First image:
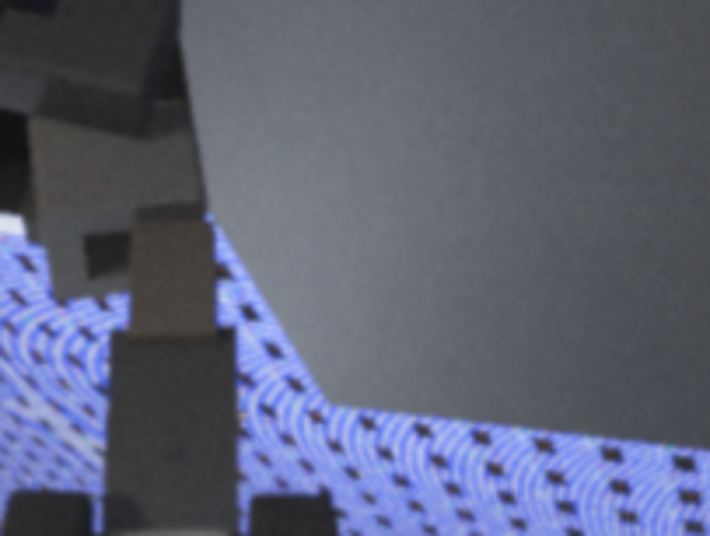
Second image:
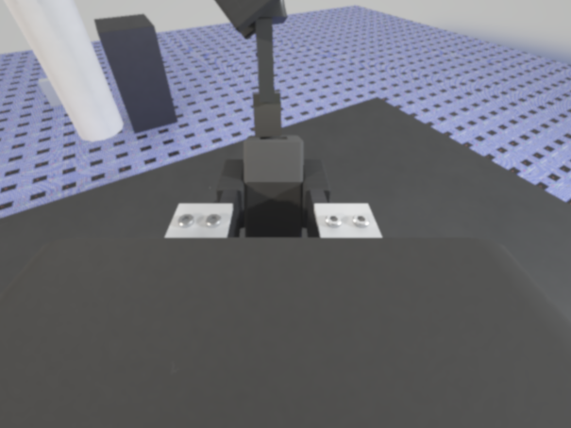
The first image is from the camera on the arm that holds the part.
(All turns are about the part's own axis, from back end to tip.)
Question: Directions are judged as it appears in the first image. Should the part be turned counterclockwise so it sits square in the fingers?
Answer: no
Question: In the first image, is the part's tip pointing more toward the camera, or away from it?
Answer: away
